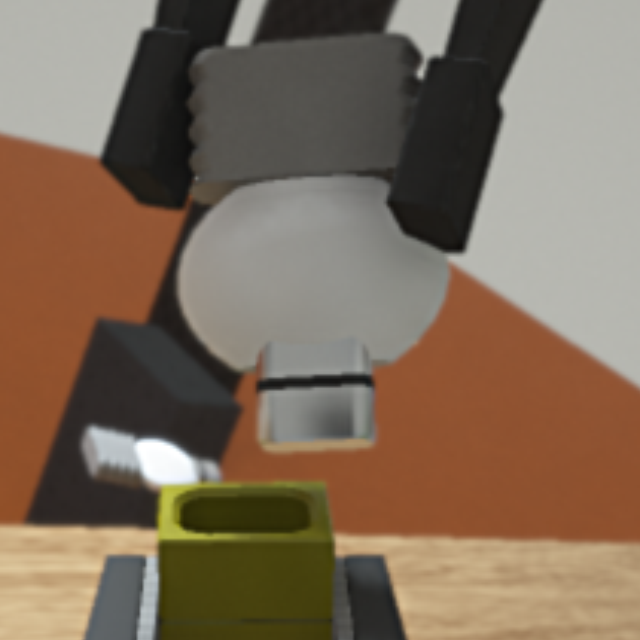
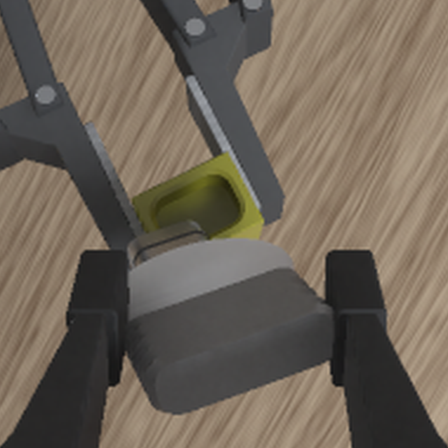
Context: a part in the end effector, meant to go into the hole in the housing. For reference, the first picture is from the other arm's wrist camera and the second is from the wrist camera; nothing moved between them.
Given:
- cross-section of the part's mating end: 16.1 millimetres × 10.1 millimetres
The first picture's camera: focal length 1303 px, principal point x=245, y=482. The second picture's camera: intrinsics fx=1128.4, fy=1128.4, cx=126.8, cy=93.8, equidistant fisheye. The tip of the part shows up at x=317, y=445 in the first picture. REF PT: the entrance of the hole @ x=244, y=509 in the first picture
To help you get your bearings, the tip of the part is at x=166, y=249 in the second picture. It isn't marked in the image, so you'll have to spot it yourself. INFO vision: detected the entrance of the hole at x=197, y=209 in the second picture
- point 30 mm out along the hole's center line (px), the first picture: x=244, y=298
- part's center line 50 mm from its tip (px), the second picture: x=236, y=348
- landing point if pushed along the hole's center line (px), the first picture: x=316, y=489

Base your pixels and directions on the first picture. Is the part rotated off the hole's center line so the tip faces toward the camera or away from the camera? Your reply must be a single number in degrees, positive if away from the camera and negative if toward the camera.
-32.6

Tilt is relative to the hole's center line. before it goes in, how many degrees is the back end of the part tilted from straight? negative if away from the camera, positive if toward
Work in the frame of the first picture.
-32.6°
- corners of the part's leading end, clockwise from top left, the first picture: x=258, y=443, x=371, y=438, x=374, y=447, x=266, y=452
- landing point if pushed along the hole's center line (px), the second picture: x=167, y=255
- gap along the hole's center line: 6.7 mm

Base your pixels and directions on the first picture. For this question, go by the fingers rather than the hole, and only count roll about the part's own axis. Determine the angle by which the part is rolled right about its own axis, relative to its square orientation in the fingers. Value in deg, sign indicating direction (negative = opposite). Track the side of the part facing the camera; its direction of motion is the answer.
14.0

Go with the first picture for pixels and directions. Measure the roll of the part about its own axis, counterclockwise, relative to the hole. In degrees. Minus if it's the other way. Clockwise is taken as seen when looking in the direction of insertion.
-8.3

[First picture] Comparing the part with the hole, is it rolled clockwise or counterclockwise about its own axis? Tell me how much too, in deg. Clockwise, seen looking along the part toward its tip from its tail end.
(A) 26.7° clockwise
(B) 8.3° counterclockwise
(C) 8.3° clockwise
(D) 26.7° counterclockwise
C
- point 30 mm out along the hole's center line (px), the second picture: x=197, y=176
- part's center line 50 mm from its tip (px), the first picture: x=305, y=98

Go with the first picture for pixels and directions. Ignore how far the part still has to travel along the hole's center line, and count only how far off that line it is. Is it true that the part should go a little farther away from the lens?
No

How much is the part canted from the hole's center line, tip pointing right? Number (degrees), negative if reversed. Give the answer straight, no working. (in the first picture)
2.5

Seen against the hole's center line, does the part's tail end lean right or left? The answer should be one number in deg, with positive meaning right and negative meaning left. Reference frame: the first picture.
-2.5

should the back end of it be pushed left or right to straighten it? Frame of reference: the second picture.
left

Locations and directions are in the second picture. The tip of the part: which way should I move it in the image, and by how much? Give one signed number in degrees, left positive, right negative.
-14.5°
